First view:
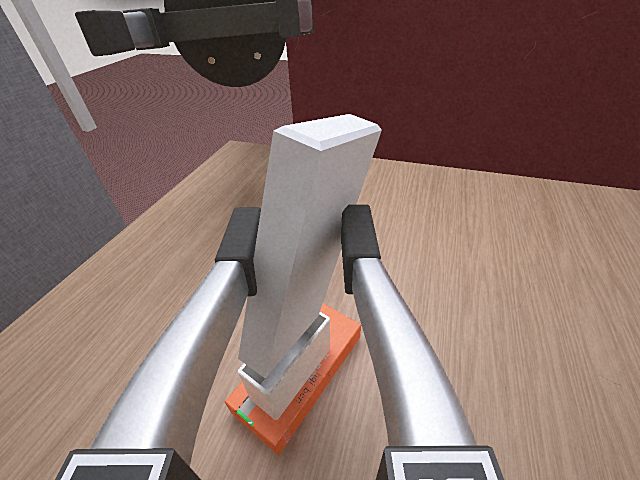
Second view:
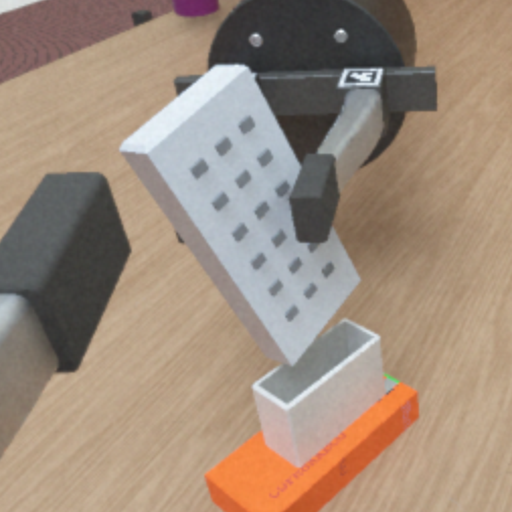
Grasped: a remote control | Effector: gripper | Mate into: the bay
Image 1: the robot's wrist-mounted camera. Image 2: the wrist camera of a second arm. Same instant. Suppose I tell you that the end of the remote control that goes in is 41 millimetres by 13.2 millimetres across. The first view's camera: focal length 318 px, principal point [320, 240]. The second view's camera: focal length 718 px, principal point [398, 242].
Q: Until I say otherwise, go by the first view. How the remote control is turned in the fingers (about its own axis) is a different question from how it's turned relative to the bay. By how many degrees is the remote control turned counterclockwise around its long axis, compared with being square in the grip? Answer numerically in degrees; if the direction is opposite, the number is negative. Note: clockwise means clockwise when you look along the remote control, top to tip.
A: -30
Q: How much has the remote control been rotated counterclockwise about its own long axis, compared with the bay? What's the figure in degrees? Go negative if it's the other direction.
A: 5
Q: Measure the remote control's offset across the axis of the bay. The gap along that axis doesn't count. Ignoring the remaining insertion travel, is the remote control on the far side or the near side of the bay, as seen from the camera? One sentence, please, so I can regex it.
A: It is on the near side.
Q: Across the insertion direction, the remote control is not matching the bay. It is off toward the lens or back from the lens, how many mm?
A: Toward the lens, 5 mm.
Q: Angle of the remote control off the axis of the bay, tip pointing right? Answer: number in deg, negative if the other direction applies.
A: -17
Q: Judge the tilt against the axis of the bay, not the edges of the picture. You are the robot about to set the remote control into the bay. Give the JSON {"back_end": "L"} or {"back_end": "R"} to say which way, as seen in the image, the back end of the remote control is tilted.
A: {"back_end": "R"}
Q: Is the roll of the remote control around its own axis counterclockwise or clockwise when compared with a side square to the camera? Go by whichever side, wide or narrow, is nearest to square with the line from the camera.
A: Clockwise
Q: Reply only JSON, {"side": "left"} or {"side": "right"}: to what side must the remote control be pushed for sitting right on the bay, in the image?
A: {"side": "right"}
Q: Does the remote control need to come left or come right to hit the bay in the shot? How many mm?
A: Right, 2 mm
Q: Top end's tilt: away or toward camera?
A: away
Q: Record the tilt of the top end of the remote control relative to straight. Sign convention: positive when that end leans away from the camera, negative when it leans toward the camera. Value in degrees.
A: 4°
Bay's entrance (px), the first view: [286, 342]
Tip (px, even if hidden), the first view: [281, 337]
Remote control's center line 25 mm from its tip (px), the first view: [292, 295]
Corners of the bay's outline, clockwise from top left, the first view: [301, 304], [326, 318], [267, 390], [241, 370]
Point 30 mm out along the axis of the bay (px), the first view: [279, 304]
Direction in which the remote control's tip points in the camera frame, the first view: [-0.23, 0.81, 0.54]
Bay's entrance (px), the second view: [317, 360]
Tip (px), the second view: [316, 320]
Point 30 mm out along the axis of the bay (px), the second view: [306, 292]
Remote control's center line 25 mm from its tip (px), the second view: [285, 270]
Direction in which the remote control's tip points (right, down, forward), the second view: [0.34, 0.73, 0.60]
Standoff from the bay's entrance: 14 mm
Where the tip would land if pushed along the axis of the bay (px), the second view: [321, 350]
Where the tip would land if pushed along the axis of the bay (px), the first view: [285, 353]
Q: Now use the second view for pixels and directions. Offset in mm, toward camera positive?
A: -5 mm
